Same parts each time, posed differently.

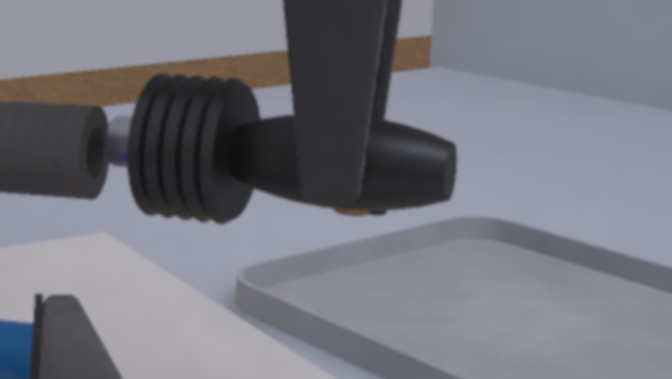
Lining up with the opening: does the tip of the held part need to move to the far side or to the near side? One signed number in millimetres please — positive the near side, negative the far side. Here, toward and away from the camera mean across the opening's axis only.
-0.3
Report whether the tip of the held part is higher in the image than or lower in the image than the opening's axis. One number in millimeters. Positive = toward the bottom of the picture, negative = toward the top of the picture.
-2.6
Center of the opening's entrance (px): (95, 152)
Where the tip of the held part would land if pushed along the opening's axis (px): (95, 139)

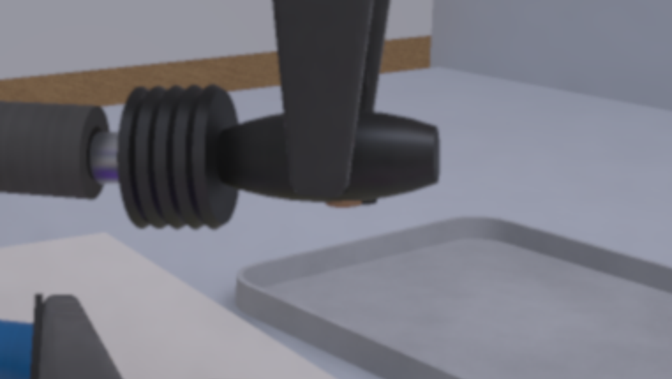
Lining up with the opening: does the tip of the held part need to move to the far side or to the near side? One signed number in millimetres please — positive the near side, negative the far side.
-1.0
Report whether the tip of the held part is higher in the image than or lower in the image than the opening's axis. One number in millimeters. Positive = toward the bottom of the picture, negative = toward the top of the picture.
1.0
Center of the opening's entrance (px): (95, 152)
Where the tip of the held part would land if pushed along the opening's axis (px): (93, 157)

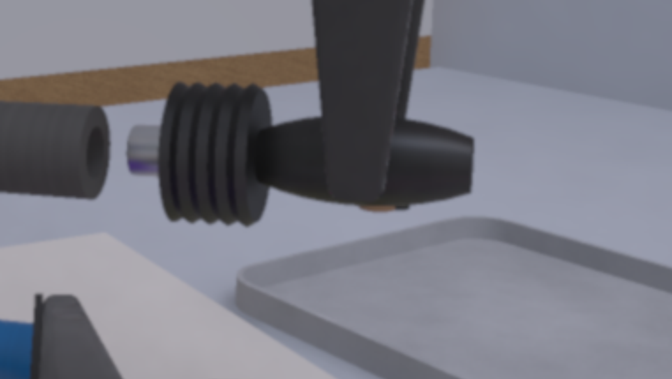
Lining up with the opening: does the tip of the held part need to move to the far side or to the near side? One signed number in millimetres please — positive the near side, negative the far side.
3.9
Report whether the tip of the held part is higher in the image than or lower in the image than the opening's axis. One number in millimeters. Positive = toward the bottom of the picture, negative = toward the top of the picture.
-1.0
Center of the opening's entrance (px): (95, 152)
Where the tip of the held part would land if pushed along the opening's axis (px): (102, 148)
